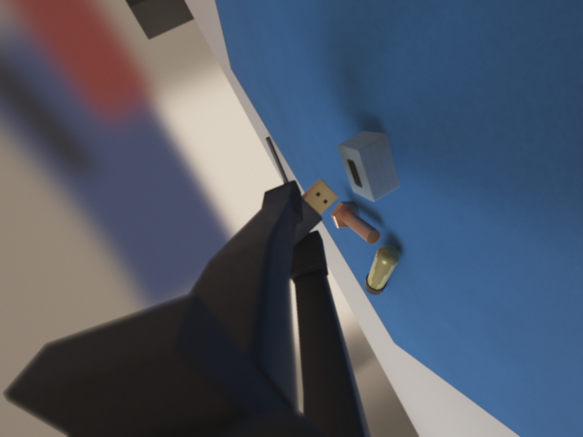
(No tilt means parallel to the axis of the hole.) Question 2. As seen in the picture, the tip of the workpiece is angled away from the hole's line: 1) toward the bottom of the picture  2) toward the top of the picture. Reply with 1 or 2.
2
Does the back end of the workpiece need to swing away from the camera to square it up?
No
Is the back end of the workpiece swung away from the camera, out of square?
Yes
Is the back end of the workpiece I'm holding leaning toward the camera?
No.
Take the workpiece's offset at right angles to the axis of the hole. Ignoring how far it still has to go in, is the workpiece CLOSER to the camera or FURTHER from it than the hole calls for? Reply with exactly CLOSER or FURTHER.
FURTHER
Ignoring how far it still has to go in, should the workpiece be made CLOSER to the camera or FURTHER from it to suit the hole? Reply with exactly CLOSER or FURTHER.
CLOSER
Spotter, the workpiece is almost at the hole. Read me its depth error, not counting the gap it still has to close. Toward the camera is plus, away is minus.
-2 mm
